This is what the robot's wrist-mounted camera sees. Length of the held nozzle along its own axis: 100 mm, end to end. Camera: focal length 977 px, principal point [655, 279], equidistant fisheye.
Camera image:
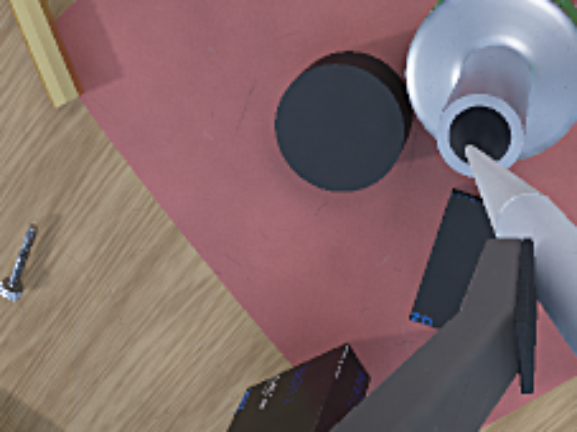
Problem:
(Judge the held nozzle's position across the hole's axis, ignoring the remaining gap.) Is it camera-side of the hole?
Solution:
No.
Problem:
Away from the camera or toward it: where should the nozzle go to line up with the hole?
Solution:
Toward it
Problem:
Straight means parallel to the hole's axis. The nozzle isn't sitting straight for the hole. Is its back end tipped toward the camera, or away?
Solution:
Toward
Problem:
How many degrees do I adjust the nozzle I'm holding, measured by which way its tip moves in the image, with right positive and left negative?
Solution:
15°
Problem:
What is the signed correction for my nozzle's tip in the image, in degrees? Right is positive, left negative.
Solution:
15°
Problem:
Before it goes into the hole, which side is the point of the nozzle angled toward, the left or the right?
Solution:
It's angled toward the left.
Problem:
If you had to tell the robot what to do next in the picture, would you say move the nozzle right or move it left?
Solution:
I'd say move it right.
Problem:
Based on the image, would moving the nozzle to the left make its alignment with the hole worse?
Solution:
Yes
